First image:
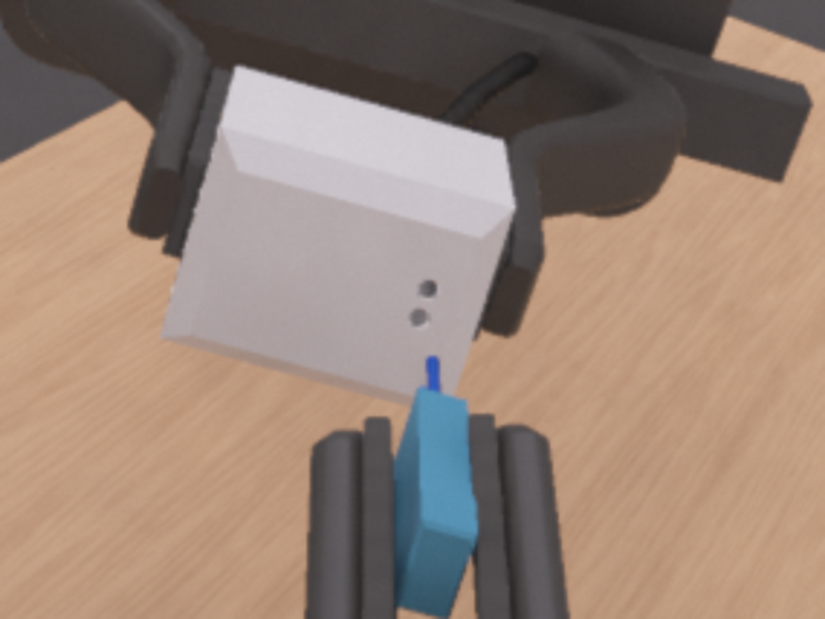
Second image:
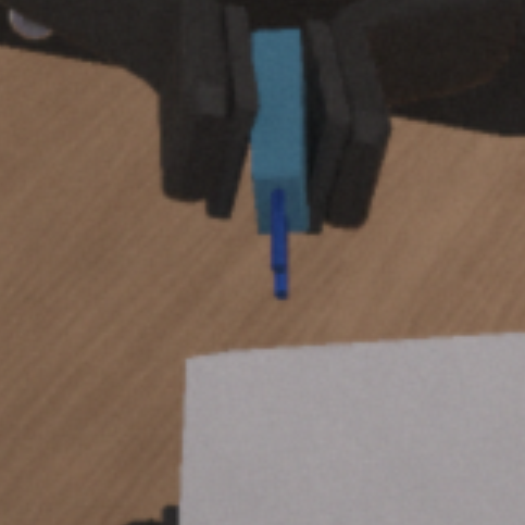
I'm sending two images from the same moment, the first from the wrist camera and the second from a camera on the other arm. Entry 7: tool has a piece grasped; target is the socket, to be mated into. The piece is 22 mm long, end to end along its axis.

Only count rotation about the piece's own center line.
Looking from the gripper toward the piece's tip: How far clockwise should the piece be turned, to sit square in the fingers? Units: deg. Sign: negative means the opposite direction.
-19
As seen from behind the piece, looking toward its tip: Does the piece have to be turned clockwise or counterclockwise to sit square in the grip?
Counterclockwise
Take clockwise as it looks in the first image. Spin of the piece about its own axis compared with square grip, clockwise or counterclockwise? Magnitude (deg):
Clockwise, 19 deg
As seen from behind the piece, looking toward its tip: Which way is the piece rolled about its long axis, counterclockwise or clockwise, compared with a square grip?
Clockwise
